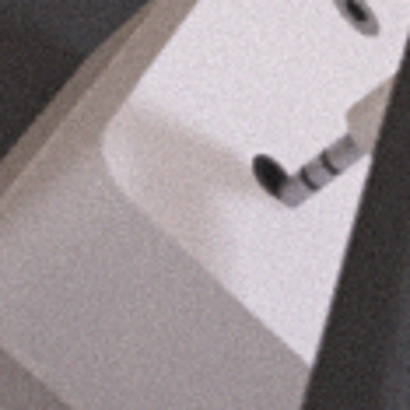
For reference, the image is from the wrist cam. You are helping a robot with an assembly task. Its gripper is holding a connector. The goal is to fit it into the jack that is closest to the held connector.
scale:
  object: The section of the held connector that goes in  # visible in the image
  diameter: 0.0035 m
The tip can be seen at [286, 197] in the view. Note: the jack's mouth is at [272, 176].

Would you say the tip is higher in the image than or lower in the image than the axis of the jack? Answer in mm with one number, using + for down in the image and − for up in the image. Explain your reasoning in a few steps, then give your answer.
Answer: Tip at [286, 197], jack at [272, 176]
Gap along the axis ≈ 0.2 mm
Pushed straight in, it lands at [284, 198]
Its miss has a component of 24.2 px down in the image
Scale that way ≈ 8.66 px/mm
Offset = 24.2 / 8.66 = 2.8 mm
Final answer: +2.8

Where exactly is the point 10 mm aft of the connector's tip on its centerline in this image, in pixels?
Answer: [345, 151]

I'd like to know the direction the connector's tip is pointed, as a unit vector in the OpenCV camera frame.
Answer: [-0.73, 0.57, 0.38]
